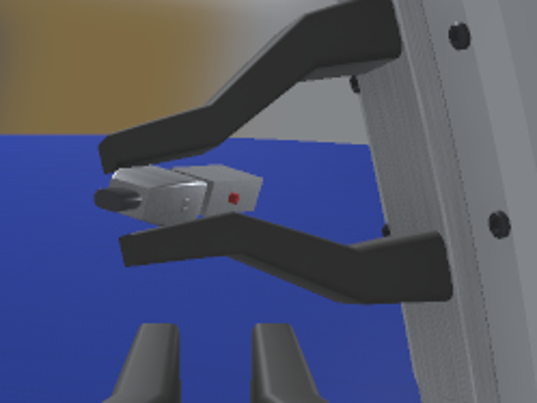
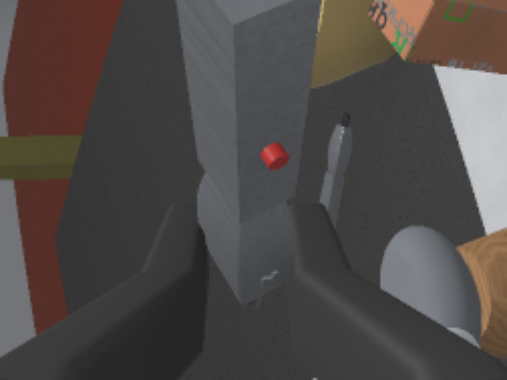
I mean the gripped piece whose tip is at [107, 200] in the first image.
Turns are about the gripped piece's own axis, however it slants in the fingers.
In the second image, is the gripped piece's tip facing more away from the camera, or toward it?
Away
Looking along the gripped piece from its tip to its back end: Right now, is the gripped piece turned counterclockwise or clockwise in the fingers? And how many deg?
30° clockwise
